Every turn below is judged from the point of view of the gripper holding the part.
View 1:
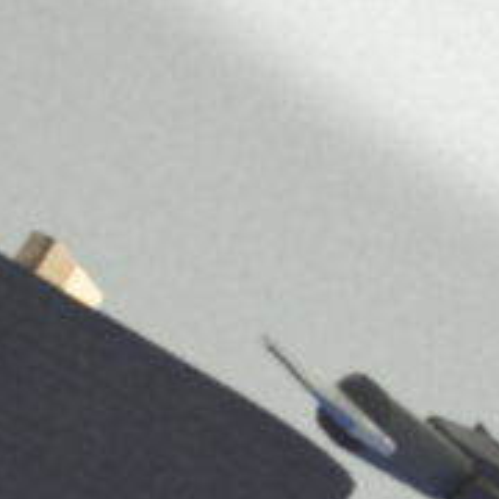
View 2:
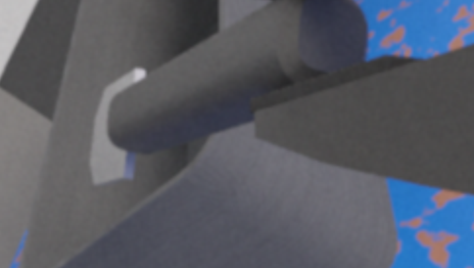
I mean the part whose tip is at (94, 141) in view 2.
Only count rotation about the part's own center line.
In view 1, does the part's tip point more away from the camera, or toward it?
toward

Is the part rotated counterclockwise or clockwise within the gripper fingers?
clockwise
